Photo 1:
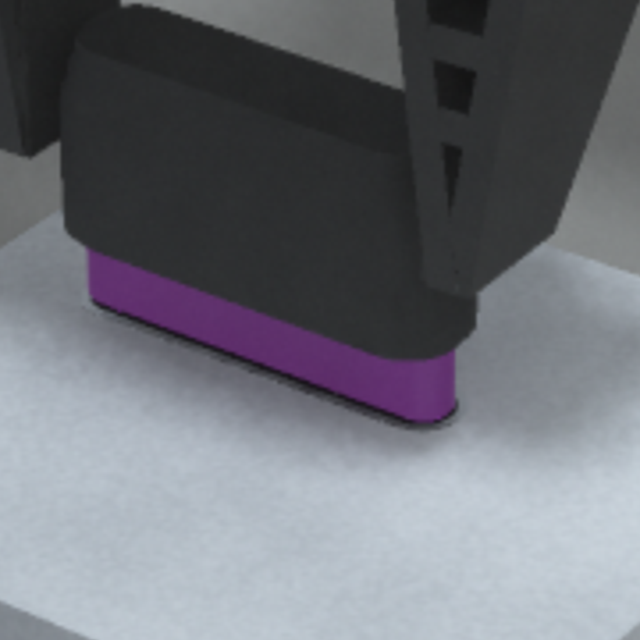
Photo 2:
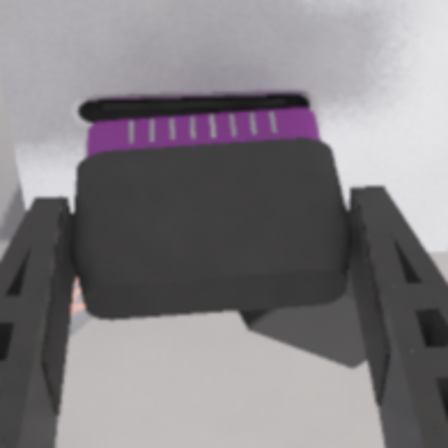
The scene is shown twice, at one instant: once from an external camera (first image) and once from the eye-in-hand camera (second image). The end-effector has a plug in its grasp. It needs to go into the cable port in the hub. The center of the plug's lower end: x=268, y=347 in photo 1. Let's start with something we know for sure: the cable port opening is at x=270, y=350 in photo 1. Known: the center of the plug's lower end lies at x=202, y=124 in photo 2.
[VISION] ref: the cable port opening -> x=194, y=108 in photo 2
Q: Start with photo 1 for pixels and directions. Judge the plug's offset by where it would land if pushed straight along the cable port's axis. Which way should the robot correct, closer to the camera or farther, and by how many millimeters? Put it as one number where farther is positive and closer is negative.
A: +2 mm
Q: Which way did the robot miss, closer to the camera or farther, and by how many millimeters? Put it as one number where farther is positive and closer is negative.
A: -2 mm
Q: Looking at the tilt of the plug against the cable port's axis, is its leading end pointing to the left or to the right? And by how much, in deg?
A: 0°
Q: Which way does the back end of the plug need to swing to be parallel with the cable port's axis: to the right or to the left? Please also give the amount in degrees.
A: 0°
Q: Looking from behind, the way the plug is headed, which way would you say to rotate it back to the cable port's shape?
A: Clockwise.
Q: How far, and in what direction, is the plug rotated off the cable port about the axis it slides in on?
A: 2 degrees counterclockwise
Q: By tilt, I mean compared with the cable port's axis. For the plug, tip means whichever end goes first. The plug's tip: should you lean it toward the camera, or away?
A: toward
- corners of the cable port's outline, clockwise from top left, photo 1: x=79, y=301, x=122, y=272, x=468, y=399, x=426, y=432
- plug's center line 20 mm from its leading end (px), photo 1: x=264, y=123
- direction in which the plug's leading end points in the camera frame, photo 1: [0.01, 0.81, 0.59]
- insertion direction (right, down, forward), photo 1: [0.02, 0.83, 0.56]
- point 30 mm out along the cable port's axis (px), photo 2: x=203, y=327
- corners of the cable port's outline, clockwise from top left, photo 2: x=78, y=99, x=309, y=92, x=307, y=118, x=81, y=124
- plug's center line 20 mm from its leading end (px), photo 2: x=213, y=262
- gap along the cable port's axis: 1 mm
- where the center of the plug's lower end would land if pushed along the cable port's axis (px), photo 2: x=201, y=116
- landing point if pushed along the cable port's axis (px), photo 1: x=268, y=363
